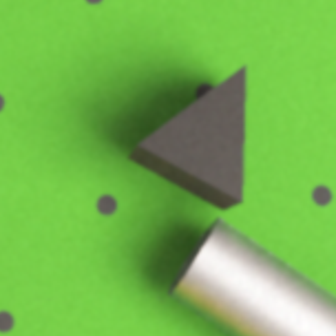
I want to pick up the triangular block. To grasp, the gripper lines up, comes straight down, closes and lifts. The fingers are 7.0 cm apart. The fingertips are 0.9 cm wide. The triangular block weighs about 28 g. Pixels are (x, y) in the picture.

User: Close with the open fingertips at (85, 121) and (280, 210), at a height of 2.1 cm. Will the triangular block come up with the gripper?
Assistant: Yes
